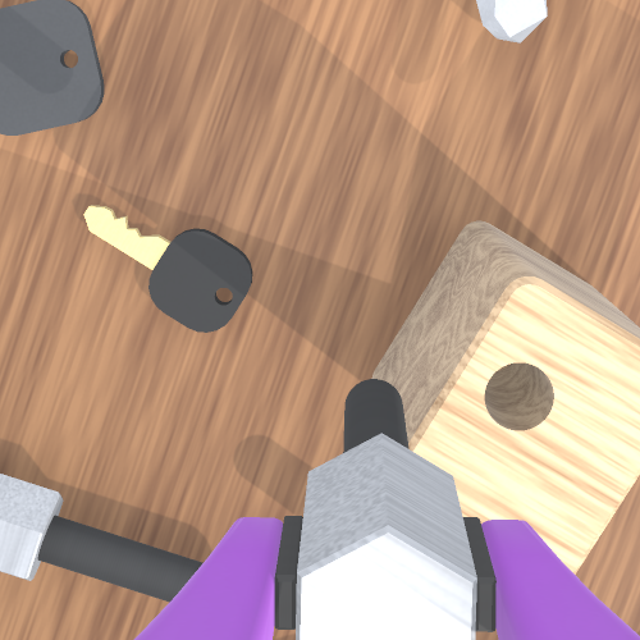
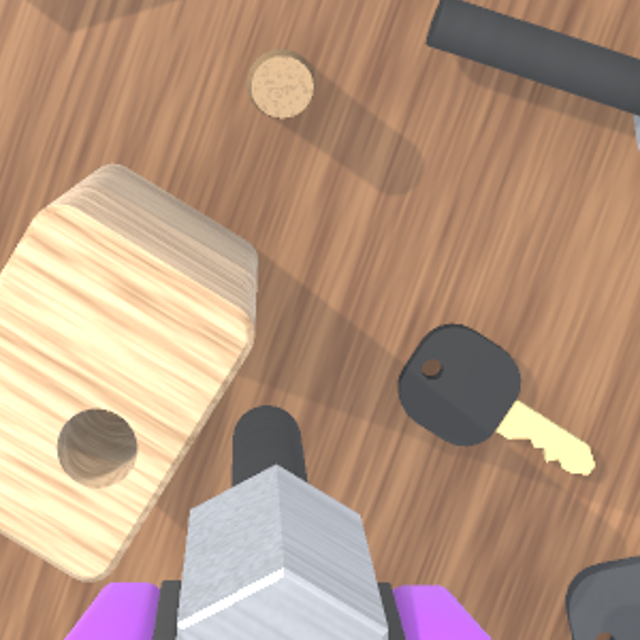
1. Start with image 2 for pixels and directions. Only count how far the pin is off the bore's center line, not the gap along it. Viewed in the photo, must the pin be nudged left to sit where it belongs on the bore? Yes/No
Yes

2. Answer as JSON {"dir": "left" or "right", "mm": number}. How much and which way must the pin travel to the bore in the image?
{"dir": "left", "mm": 23}

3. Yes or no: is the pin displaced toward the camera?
Yes

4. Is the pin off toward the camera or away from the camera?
toward the camera
